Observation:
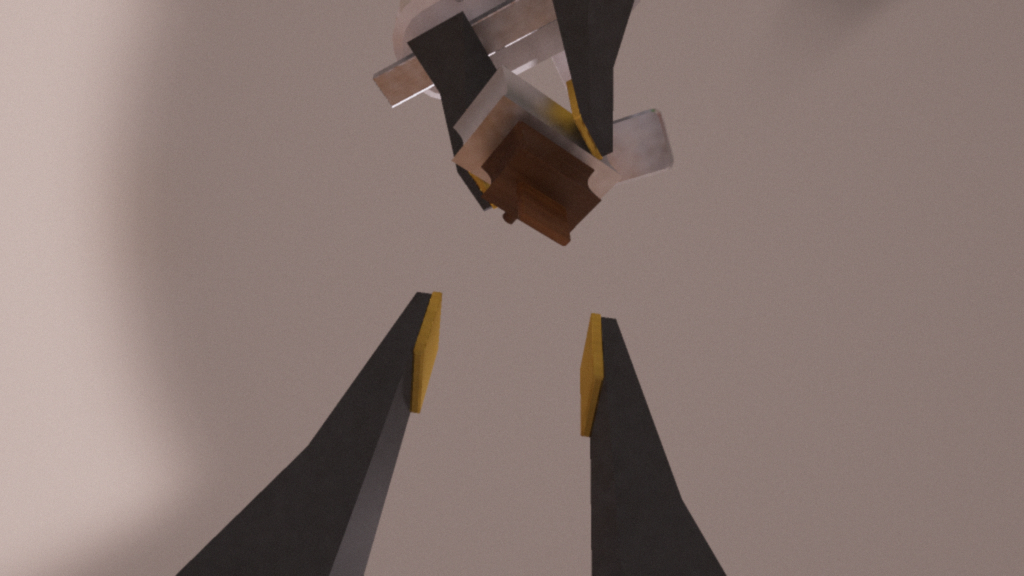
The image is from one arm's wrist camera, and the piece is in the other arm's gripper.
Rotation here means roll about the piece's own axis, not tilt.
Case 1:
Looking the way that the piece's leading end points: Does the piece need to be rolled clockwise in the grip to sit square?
no

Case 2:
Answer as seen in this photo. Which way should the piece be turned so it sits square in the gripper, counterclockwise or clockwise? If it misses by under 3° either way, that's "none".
clockwise

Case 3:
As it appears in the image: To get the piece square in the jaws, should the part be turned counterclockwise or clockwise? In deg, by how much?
clockwise, 25°
